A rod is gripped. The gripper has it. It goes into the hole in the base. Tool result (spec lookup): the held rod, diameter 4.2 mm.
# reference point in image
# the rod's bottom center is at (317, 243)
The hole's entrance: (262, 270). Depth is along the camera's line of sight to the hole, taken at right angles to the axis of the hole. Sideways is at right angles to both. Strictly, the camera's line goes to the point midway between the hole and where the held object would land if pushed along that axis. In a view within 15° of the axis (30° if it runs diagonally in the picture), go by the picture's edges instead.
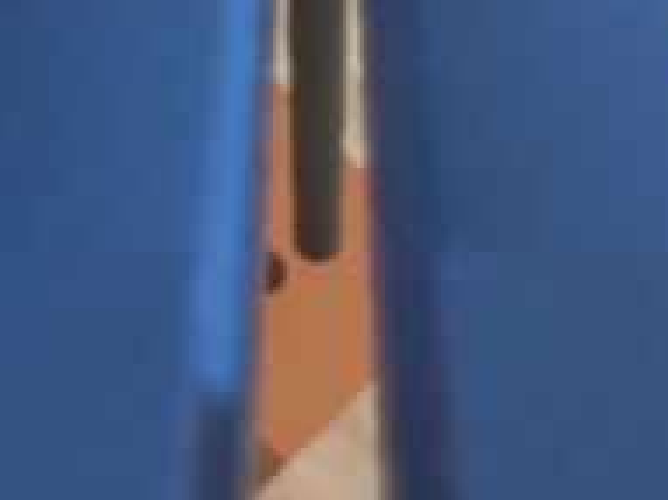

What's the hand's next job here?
Tilt the rod's rear end 17 degrees right and 14 degrees farther from the camera, pivoting on its bottom. Move the rod 2 mm left and 2 mm closer to the camera. Then guide it straight in.
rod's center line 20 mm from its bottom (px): (317, 119)
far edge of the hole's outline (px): (276, 252)
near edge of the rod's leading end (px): (307, 257)
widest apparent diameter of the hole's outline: 52 px
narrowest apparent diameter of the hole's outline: 44 px
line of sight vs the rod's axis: 26 degrees
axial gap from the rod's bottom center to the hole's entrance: 6 mm
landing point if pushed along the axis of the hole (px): (293, 273)
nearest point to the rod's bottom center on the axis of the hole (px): (286, 239)
